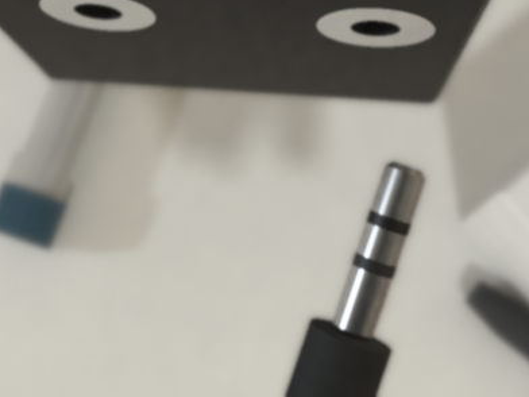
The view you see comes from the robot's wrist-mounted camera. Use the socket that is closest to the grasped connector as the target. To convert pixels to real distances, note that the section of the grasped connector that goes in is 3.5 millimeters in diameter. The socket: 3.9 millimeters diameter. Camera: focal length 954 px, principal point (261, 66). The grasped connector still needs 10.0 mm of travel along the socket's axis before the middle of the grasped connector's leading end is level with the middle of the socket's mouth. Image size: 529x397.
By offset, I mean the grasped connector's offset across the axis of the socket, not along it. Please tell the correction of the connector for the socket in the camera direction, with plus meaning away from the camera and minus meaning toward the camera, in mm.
-4.0 mm

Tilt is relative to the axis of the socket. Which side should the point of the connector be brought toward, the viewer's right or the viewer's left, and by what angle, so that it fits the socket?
The viewer's left, 16.1°

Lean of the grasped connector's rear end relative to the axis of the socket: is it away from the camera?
yes

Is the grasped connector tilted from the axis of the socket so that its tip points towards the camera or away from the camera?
towards
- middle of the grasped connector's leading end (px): (408, 165)
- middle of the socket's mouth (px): (375, 28)
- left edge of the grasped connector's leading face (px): (393, 160)
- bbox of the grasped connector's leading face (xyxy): [393, 160, 422, 170]
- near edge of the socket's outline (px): (375, 19)
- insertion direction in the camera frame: [0.08, -0.96, 0.27]
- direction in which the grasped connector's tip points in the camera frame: [0.33, -0.95, 0.03]
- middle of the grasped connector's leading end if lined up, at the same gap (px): (369, 153)
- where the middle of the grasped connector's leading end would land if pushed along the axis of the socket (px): (412, 45)
